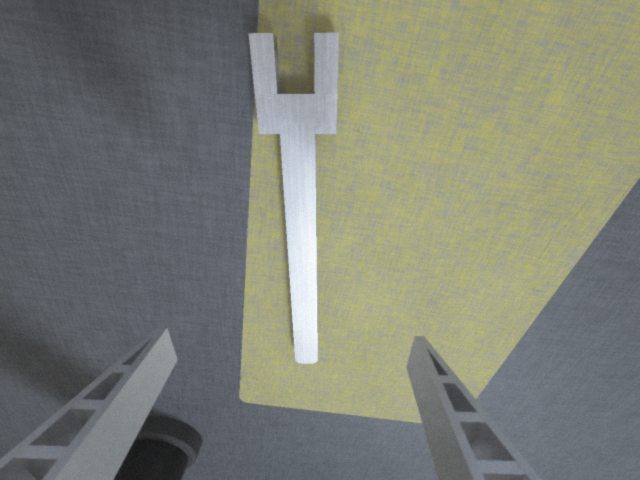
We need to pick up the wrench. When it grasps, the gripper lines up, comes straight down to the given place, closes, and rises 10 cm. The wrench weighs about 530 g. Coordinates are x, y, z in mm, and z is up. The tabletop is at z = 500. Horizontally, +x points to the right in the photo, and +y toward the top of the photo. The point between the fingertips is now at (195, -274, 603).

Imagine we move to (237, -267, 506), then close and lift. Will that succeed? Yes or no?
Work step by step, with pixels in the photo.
Open fingertips: (300, 227) and (433, 231)
Their height above the table: 6 mm
Way in: a finger hits the wrench at (299, 241).
Answer: No

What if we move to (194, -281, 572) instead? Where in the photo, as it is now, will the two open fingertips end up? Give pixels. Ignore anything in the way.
(207, 305) and (389, 311)

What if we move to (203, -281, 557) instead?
(232, 286) and (398, 292)

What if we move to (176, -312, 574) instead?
(183, 349) and (351, 355)

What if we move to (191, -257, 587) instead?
(173, 284) and (396, 291)
